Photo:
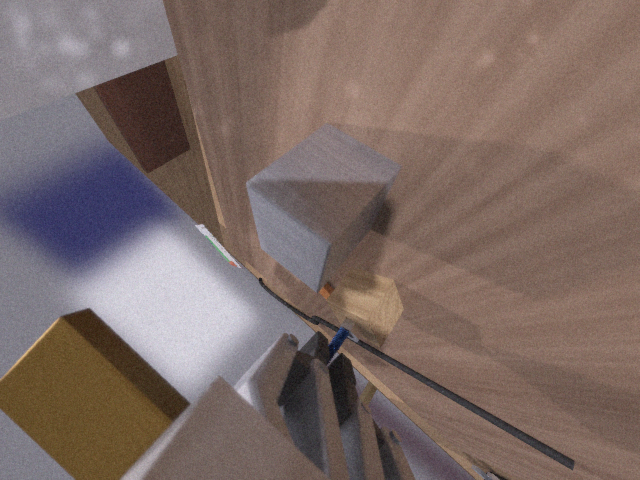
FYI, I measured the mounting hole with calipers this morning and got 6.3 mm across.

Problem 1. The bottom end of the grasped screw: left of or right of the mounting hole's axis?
left
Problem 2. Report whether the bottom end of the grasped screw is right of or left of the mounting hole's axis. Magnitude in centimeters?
left, 0.25 cm
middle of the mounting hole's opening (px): [348, 334]
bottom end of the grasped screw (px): [344, 331]
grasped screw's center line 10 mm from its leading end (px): [333, 346]
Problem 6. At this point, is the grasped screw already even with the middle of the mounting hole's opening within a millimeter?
yes
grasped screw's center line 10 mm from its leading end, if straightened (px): [333, 346]
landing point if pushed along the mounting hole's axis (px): [345, 330]
